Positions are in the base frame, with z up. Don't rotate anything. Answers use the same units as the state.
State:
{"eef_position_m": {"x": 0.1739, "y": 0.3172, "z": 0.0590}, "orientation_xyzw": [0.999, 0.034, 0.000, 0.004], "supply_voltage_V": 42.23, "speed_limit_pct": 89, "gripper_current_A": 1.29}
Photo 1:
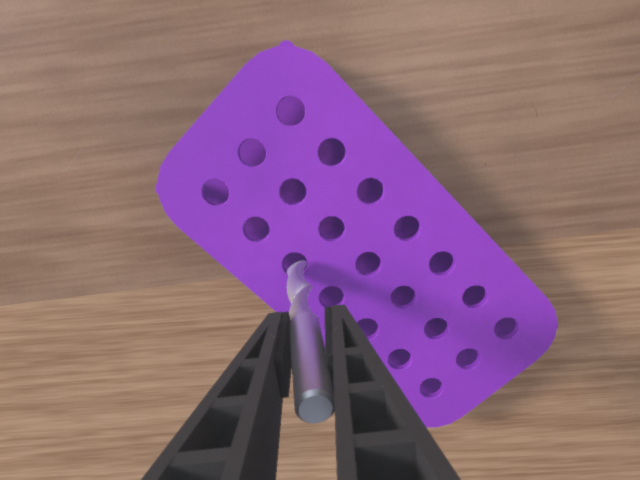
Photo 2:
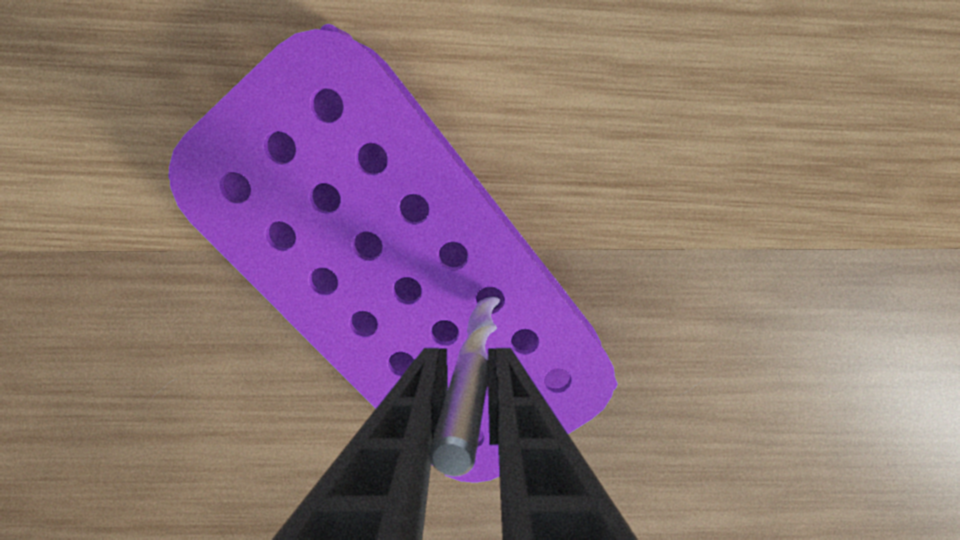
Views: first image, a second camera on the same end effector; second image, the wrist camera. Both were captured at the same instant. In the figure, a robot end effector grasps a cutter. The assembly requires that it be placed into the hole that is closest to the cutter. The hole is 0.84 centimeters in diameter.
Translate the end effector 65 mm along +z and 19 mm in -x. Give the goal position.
{"x": 0.1549, "y": 0.3172, "z": 0.1240}
